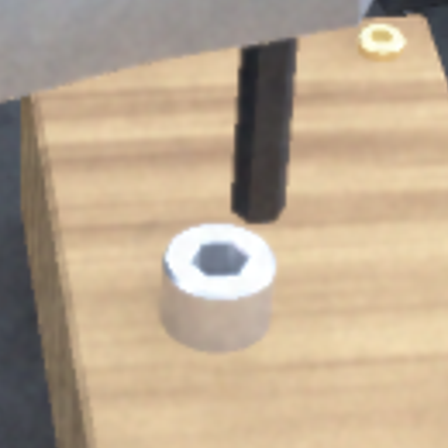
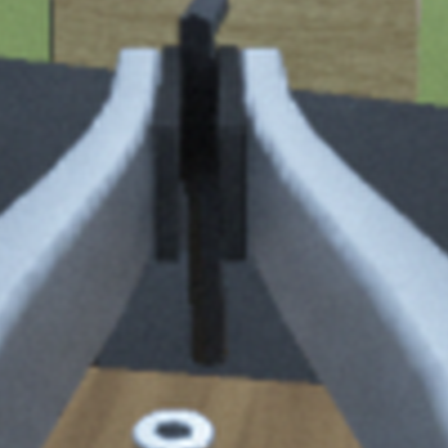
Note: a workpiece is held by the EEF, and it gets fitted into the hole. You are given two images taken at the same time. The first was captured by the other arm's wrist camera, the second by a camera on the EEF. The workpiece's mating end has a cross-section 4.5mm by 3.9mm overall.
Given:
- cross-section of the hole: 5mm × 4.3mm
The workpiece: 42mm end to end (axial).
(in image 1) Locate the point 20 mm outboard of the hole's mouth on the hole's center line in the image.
(232, 60)
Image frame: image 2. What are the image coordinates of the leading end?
(209, 359)
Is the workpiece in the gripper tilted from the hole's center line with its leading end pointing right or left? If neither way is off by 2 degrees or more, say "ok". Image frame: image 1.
ok
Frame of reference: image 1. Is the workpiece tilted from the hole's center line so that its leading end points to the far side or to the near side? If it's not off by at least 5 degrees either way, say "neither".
neither
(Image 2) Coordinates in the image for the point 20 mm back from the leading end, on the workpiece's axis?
(203, 194)
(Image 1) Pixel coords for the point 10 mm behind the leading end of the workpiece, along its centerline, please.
(264, 107)
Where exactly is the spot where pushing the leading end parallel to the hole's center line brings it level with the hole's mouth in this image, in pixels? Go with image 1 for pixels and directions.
(251, 287)
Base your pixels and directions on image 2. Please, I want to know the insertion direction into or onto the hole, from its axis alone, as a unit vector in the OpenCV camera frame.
[0.00, 0.98, 0.18]
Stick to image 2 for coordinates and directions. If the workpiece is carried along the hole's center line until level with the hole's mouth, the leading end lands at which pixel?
(209, 423)
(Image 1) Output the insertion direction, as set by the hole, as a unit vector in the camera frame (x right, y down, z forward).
[-0.02, 0.71, 0.70]
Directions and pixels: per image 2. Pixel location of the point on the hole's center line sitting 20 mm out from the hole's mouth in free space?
(173, 266)
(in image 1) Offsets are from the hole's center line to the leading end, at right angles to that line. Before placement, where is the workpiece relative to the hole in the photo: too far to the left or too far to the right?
It's too far to the right.
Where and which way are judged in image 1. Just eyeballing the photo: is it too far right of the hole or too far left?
It's too far right.
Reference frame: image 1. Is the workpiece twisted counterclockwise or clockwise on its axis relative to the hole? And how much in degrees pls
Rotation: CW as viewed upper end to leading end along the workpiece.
Counterclockwise, 1 degree
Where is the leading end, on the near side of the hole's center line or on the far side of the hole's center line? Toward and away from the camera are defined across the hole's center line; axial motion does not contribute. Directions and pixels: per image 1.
Near side
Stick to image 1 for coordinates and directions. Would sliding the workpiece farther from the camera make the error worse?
No
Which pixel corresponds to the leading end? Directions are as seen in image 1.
(257, 211)
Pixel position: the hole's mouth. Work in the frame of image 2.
(173, 430)
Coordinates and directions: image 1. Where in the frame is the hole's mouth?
(219, 258)
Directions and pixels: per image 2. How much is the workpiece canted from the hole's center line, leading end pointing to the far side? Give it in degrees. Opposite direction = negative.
0
